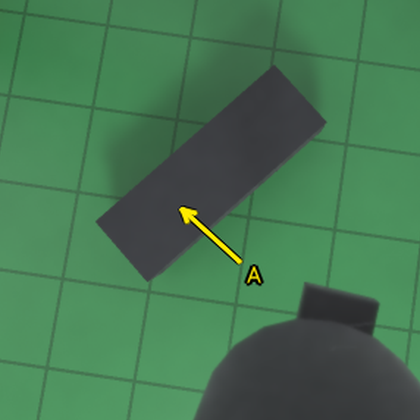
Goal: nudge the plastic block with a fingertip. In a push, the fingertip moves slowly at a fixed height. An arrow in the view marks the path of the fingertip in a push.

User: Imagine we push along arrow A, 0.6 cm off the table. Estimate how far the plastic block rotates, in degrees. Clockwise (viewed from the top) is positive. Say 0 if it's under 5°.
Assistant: 24
